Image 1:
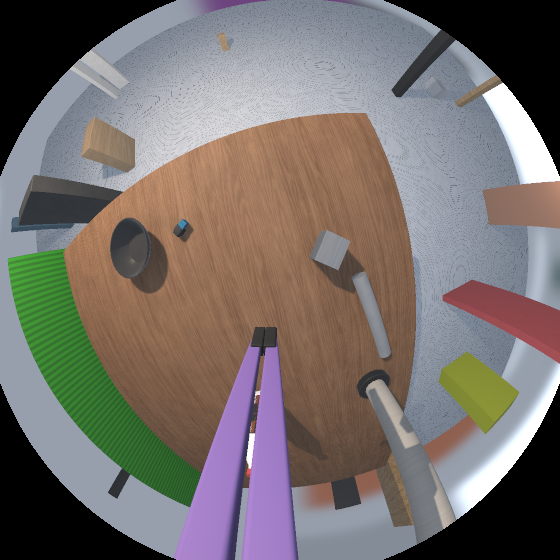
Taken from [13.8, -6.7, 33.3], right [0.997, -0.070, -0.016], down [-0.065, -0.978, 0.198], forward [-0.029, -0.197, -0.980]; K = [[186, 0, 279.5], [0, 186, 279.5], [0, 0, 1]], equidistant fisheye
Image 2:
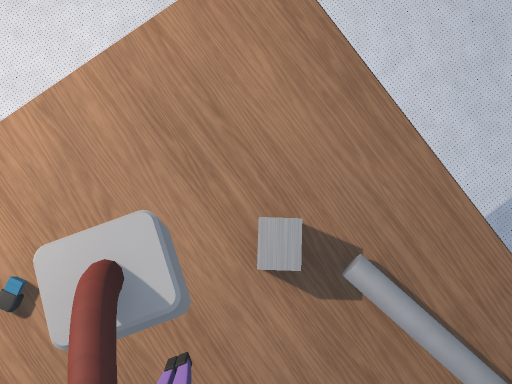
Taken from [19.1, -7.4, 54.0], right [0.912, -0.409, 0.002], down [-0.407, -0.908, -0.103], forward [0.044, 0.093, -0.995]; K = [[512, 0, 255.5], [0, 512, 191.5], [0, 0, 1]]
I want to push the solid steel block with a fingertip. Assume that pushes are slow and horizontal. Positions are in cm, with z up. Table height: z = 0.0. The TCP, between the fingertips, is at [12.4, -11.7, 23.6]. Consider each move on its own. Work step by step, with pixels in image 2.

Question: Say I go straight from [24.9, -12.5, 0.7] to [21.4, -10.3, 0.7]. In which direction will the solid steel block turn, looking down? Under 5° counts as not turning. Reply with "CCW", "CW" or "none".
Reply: Center of mass: [278, 243]
Path: [325, 267] to [286, 261]
Looking along the push, its line passes 1.6 cm left of the center of mass.
Pushing on the left turns it clockwise.
Answer: CW

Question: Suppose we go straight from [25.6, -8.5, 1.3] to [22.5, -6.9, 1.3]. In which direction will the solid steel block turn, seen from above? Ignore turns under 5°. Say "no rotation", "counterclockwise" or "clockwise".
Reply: Center of mass: [278, 243]
Path: [316, 228] to [283, 227]
Looking along the push, its line passes 1.7 cm right of the center of mass.
Pushing on the right turns it counterclockwise.
Answer: counterclockwise

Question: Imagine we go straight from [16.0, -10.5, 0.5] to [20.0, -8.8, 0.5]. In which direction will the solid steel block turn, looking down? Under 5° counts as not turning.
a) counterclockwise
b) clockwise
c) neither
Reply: Center of mass: [278, 243]
Path: [239, 284] to [268, 254]
Looking along the push, its line passes 0.1 cm right of the center of mass.
That leaves almost no lever to turn it.
Answer: c
